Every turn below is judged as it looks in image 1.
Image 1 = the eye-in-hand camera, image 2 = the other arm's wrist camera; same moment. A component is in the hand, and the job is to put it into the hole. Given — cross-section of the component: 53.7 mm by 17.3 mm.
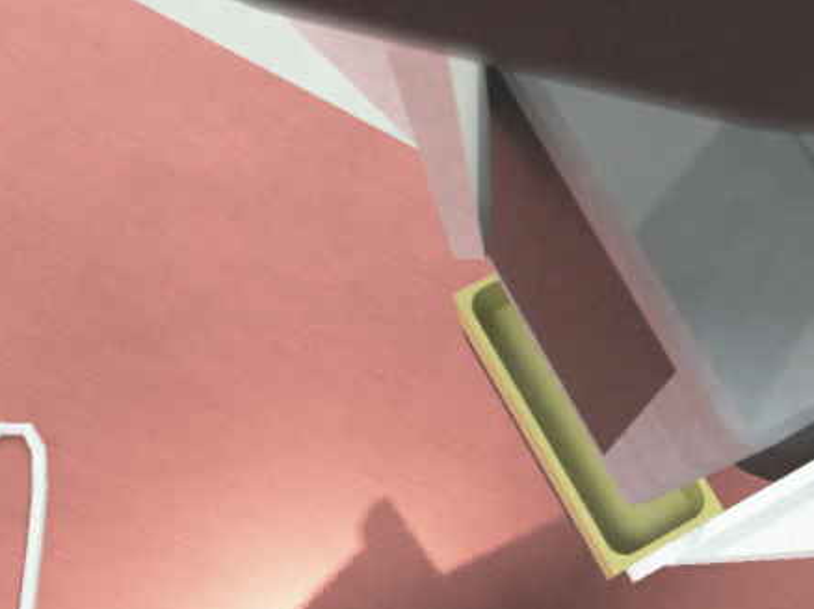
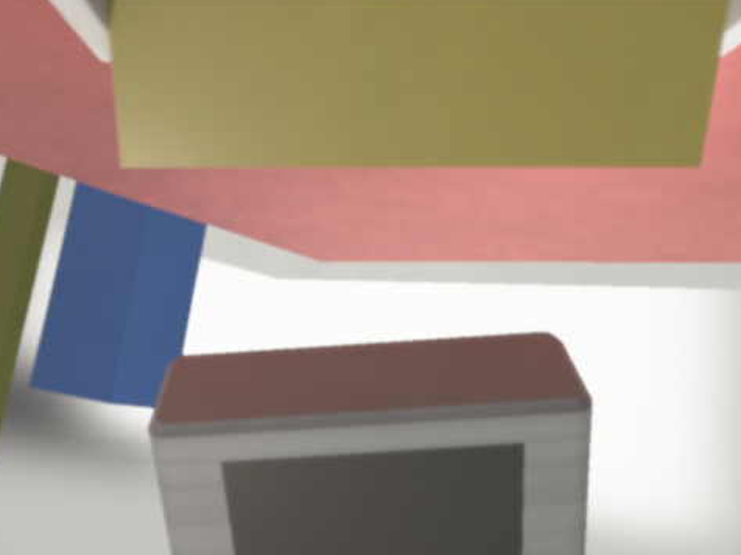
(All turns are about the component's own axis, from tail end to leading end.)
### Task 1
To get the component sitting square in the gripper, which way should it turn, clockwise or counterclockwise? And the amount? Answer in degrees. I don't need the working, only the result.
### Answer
Clockwise, 29.2°
